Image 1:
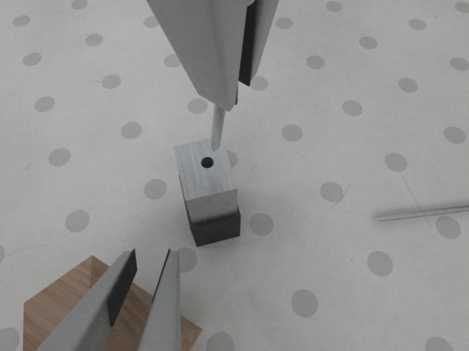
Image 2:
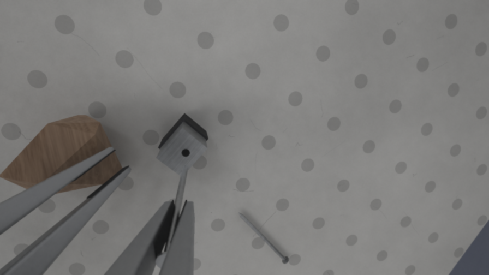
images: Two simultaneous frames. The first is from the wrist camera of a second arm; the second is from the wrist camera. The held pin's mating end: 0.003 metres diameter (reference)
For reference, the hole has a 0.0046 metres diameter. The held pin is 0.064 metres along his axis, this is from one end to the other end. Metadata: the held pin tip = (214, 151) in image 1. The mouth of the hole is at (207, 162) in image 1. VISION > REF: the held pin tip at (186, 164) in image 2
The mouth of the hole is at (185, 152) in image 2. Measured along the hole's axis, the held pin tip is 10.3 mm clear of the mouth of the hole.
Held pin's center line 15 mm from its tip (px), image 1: (216, 131)
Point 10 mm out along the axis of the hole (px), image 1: (205, 147)
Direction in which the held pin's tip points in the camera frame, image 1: [-0.10, 0.31, 0.95]
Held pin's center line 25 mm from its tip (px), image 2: (180, 191)
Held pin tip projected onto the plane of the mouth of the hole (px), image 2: (186, 158)
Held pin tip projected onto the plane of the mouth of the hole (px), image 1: (215, 166)

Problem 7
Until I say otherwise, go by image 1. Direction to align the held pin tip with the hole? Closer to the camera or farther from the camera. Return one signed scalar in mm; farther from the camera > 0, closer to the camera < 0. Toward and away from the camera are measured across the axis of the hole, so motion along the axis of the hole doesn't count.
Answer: 2.0

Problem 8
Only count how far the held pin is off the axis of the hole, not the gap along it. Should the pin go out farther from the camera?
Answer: Yes

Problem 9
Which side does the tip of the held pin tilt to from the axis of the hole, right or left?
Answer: Left

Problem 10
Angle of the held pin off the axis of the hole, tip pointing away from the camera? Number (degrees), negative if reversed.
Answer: 10

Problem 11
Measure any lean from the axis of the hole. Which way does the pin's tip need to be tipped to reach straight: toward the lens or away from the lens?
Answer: Toward the lens, by 10°.

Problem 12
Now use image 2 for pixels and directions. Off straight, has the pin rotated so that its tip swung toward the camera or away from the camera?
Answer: Toward the camera

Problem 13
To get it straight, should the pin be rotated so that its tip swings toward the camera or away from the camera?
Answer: Away from the camera

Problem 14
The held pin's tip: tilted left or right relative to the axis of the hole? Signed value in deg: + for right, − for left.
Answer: 3
